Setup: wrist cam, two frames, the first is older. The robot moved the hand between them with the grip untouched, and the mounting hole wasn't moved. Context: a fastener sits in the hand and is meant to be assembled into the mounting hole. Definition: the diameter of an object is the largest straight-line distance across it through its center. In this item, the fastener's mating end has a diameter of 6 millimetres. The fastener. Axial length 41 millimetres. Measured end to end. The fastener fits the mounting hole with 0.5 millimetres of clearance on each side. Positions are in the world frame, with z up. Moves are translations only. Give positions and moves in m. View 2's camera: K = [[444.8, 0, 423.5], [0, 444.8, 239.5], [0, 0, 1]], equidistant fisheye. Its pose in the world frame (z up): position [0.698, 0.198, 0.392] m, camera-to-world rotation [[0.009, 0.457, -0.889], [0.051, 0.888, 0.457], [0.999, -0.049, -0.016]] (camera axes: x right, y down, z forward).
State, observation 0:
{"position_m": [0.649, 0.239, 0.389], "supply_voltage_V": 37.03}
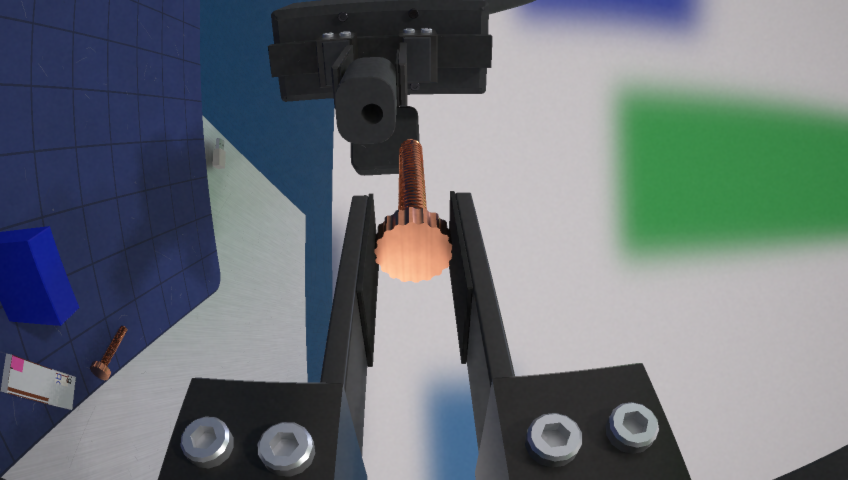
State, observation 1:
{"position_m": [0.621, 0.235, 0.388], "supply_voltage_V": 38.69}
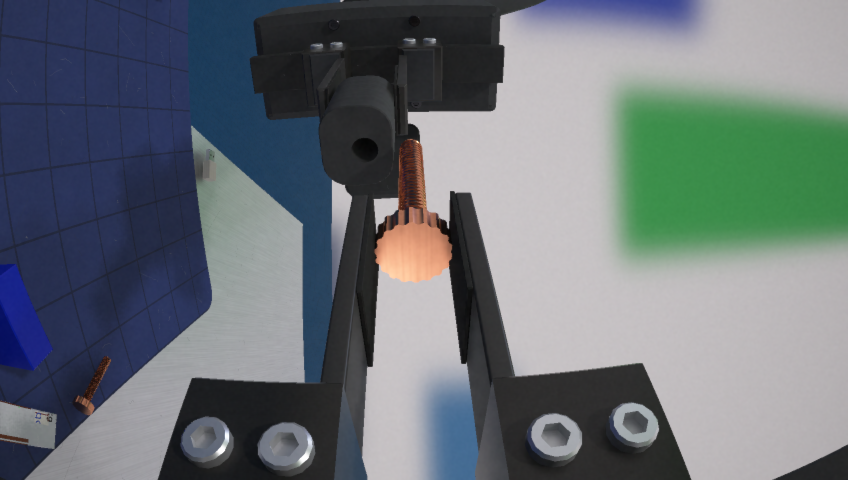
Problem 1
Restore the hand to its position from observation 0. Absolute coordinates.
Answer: [0.649, 0.239, 0.389]
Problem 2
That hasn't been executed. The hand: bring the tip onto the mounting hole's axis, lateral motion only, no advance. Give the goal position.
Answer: [0.621, 0.235, 0.376]
